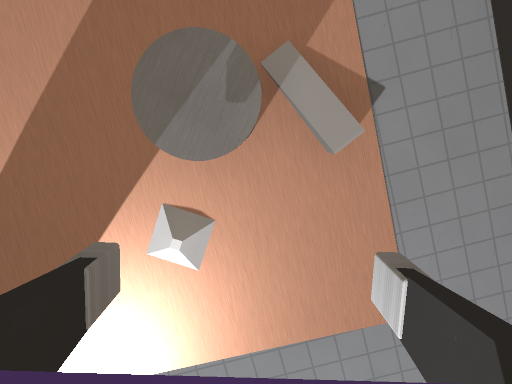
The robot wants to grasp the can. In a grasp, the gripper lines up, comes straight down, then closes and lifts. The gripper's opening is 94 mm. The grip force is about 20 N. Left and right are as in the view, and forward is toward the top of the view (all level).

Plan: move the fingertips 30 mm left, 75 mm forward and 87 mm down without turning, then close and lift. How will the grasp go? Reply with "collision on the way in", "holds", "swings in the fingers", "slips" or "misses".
holds

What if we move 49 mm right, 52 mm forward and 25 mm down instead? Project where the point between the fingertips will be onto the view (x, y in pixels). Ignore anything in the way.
[365, 131]

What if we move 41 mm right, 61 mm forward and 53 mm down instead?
[332, 113]

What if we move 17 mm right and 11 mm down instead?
[289, 261]

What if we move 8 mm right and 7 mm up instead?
[270, 279]

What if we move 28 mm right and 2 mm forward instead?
[323, 268]

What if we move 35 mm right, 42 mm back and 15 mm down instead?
[329, 352]

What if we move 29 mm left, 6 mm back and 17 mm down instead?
[177, 271]
